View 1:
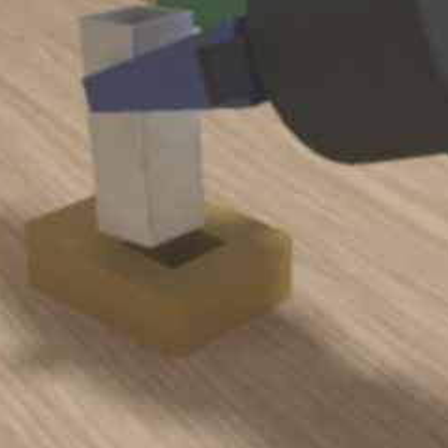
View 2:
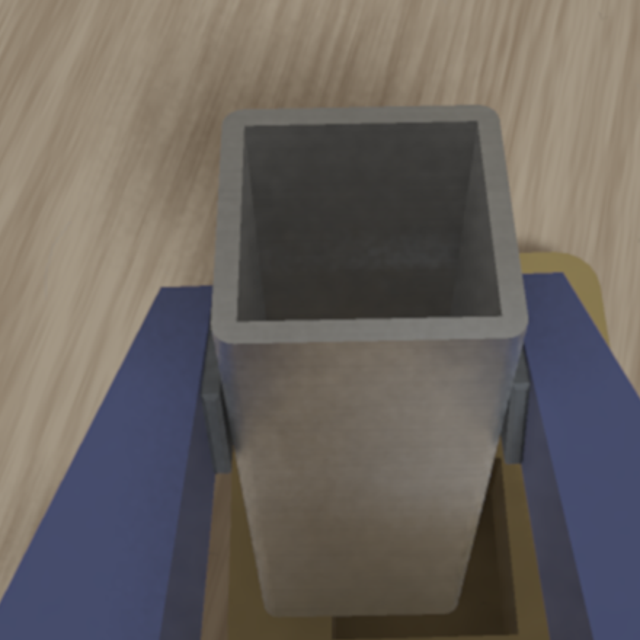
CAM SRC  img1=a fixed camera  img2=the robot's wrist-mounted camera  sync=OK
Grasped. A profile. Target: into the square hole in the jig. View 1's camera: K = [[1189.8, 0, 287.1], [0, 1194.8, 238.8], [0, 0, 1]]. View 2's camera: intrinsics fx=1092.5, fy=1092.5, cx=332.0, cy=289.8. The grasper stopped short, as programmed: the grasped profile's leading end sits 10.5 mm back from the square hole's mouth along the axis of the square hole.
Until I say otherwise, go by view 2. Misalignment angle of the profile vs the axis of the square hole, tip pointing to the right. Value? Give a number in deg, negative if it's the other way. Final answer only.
-1

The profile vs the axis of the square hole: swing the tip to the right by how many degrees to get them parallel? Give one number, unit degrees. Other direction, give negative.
1

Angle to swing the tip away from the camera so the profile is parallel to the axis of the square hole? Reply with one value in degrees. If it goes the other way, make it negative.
6

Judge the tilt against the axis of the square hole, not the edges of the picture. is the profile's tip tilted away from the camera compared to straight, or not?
no

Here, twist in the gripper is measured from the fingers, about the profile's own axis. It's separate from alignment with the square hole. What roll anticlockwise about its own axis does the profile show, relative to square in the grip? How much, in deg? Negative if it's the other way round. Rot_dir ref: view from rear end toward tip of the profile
0
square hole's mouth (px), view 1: (174, 243)
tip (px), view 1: (152, 226)
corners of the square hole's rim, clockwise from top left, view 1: (118, 244), (174, 219), (229, 242), (173, 269)
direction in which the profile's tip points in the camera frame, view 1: [0.03, 0.93, 0.37]
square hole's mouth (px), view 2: (419, 545)
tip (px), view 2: (358, 523)
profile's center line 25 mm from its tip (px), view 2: (359, 454)
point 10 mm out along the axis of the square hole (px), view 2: (421, 528)
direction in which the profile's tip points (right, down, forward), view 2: [0.01, 0.57, 0.82]
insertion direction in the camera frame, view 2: [0.04, 0.48, 0.88]
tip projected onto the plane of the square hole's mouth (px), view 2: (359, 541)
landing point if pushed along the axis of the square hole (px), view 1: (153, 251)

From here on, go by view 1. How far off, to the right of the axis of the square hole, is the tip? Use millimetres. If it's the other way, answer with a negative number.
-8.1

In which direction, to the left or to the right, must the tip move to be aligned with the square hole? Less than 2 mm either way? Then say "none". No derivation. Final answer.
right
